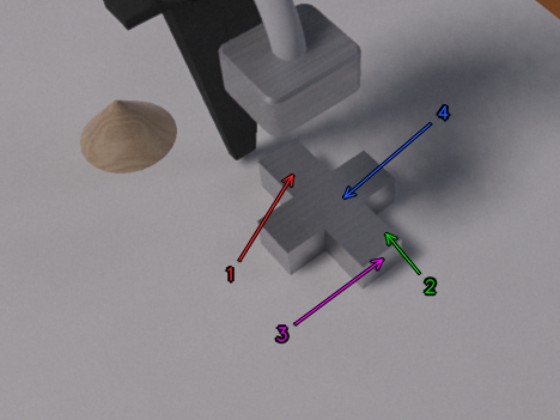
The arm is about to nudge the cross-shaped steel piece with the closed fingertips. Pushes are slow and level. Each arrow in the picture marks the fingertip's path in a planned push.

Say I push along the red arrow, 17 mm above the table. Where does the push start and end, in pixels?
From [239, 260] to [292, 175]

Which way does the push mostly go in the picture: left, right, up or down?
up

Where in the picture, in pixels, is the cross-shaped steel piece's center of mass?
[328, 211]

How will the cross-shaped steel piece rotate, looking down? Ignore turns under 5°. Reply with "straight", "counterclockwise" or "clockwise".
clockwise
